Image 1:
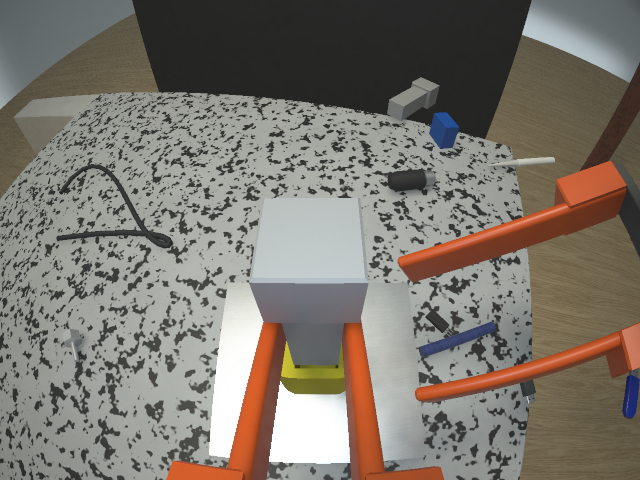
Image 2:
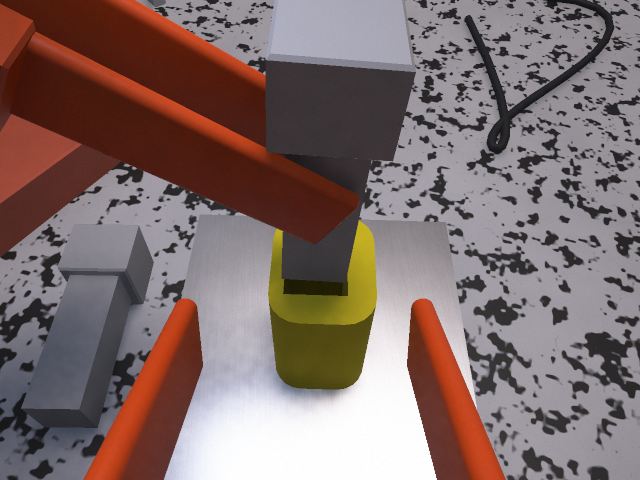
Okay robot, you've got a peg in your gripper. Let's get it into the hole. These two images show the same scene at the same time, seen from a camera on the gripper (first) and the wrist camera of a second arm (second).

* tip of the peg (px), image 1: (316, 344)
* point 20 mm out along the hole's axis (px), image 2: (317, 235)
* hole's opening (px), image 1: (316, 347)
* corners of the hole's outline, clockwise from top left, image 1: (295, 327), (337, 327), (338, 368), (294, 368)
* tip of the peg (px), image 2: (314, 254)
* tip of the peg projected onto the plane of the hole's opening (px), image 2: (314, 268)
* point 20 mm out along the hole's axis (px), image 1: (315, 336)
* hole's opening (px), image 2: (316, 268)
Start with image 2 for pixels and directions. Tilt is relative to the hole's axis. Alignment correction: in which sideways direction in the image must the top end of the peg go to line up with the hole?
Left
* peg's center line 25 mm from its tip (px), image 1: (314, 325)
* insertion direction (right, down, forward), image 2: [-0.02, 0.62, 0.79]
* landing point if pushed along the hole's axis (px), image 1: (316, 349)
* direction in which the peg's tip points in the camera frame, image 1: [0.00, 0.62, 0.79]
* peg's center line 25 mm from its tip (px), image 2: (319, 209)
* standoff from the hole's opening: 8.7 mm
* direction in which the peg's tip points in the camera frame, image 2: [-0.07, 0.62, 0.78]
